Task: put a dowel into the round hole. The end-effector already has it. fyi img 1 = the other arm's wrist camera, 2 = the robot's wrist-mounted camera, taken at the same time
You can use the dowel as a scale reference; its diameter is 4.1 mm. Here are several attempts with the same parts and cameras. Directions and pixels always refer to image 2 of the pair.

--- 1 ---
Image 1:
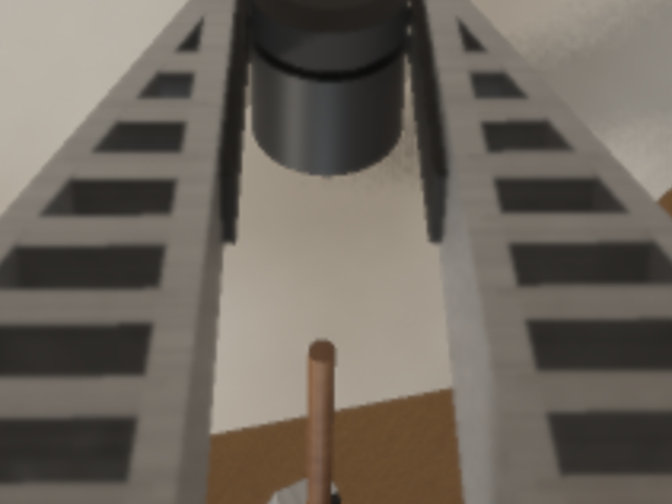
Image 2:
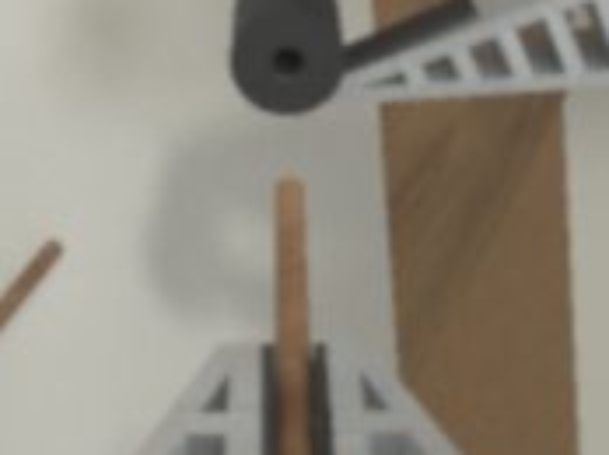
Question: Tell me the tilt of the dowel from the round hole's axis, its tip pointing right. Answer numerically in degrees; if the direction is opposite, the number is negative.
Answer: 0

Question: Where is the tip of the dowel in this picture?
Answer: (289, 189)

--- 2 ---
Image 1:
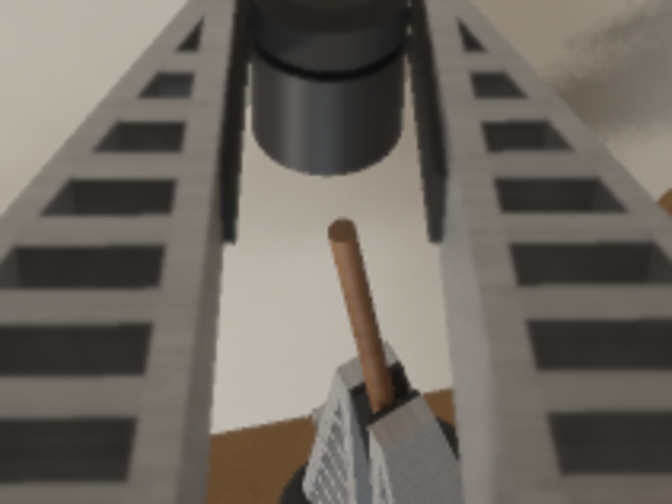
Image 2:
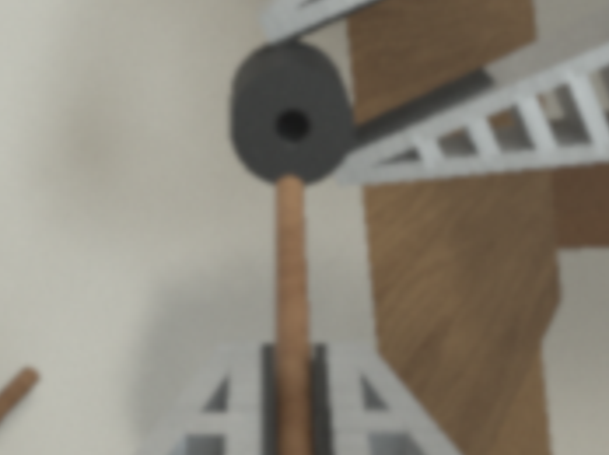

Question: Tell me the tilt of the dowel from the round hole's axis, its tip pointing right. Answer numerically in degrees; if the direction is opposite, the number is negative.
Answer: 1

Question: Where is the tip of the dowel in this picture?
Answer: (289, 189)
